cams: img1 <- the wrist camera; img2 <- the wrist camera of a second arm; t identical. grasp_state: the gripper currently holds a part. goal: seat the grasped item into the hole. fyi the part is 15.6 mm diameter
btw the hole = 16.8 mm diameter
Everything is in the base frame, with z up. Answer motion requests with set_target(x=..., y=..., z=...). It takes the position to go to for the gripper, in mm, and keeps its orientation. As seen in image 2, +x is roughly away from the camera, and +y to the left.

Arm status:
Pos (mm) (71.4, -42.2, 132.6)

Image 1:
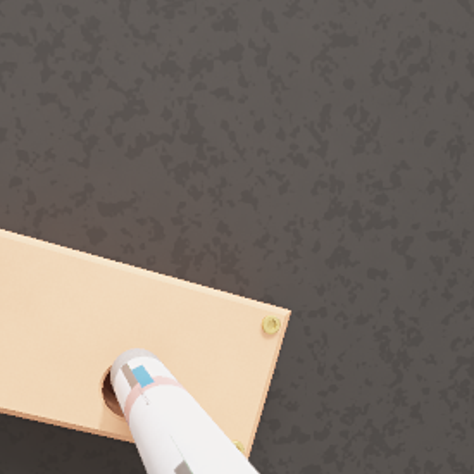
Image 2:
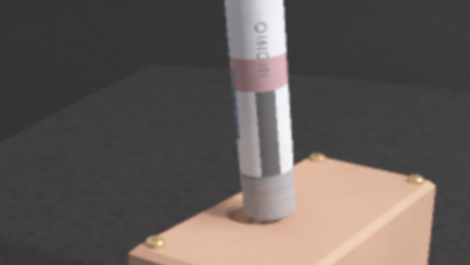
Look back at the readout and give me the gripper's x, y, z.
(71.4, -42.2, 132.6)
